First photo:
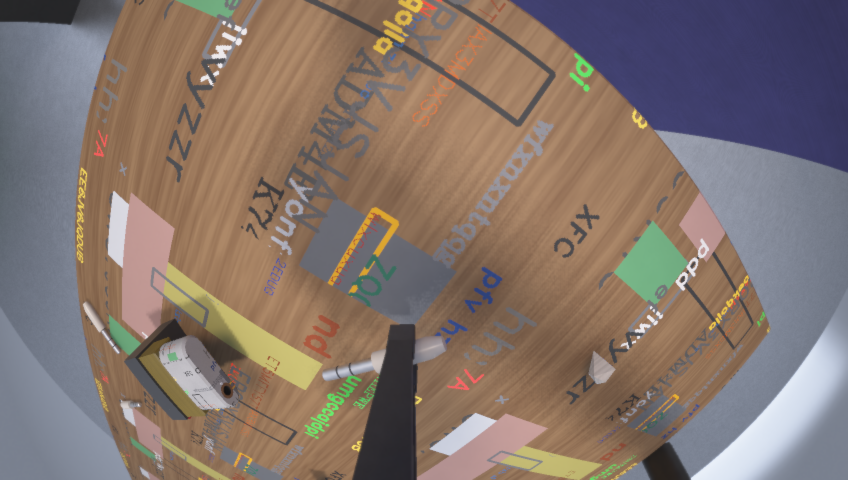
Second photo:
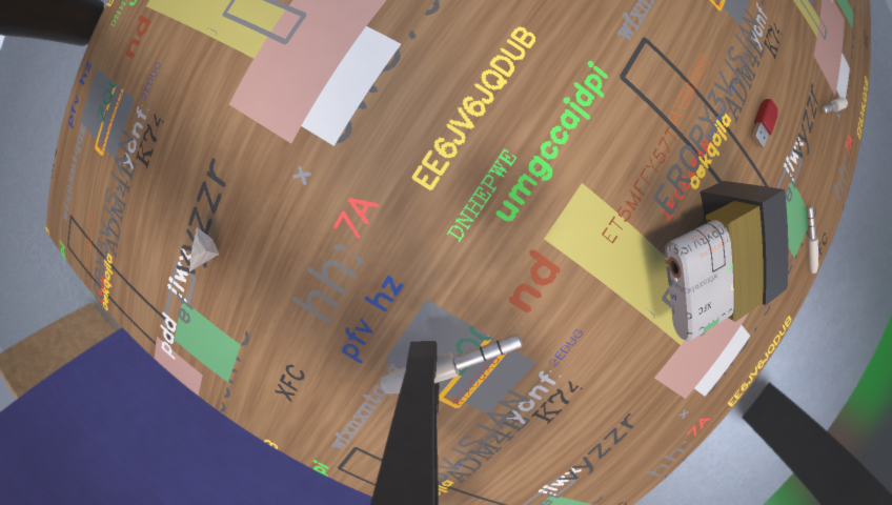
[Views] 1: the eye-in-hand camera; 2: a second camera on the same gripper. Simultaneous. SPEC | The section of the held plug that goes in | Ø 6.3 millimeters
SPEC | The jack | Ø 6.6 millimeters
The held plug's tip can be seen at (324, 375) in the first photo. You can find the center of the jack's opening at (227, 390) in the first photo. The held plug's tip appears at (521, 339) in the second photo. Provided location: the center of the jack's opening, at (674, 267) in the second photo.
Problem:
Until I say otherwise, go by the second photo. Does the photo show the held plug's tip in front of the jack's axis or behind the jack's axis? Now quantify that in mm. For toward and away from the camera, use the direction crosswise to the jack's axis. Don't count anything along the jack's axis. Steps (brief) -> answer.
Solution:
The second photo: tip at (521, 339), jack at (674, 267)
The first photo: tip at (324, 375), jack at (227, 390)
Let g be the gap along the axis, d the offset away from the second photo's camera, and s the offset downward in the second photo
s ≈ 1.4 mm
In the second photo it looks 68.1 mm out along the axis: 0.87 g + 0.49 d = 68.1
In the first photo it looks 1.5 mm across the axis (down is positive): -0.93 d - 0.36 s = 1.5
Solving: g = 79.5 mm, d = -2.2 mm
So: 2.2 mm in front
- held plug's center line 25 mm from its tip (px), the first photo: (367, 365)
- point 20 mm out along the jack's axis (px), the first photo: (247, 387)
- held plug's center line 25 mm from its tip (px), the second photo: (465, 359)
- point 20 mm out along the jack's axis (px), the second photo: (640, 284)
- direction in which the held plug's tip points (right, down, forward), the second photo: [0.92, -0.37, -0.09]
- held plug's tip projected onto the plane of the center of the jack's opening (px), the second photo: (677, 269)
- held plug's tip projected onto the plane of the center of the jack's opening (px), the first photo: (225, 393)
